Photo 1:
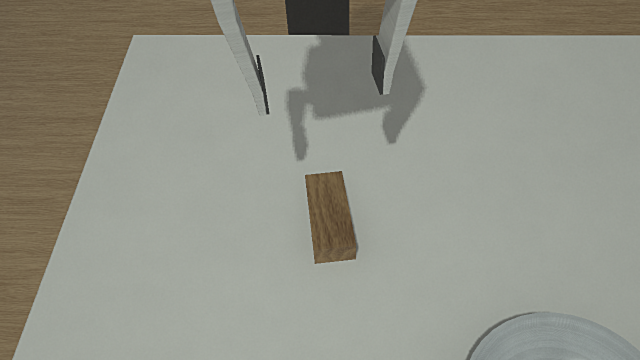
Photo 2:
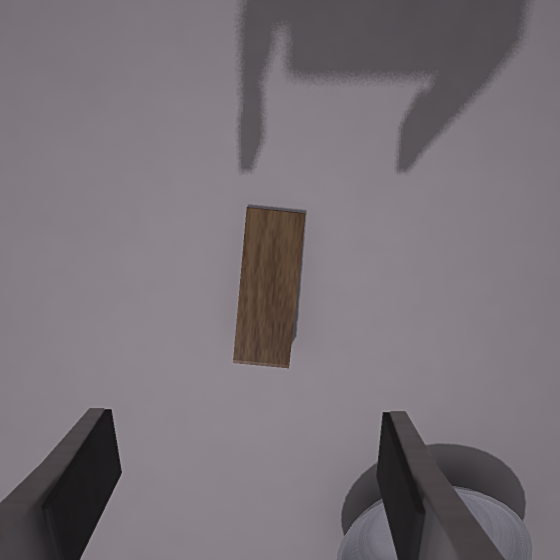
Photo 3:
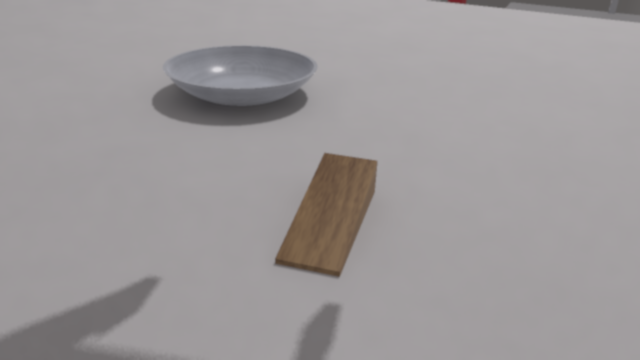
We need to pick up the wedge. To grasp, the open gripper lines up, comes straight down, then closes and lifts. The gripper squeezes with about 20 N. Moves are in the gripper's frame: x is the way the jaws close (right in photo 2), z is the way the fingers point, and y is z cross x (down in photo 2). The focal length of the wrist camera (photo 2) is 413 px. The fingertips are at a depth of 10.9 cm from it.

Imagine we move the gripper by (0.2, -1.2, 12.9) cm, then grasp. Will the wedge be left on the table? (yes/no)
no

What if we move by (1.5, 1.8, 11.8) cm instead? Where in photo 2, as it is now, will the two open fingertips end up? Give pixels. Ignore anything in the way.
(232, 316) and (358, 317)

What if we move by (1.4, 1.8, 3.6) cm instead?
(201, 411) and (392, 413)

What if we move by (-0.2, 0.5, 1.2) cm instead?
(128, 427) and (361, 429)

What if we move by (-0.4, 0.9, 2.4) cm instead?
(138, 411) and (349, 413)
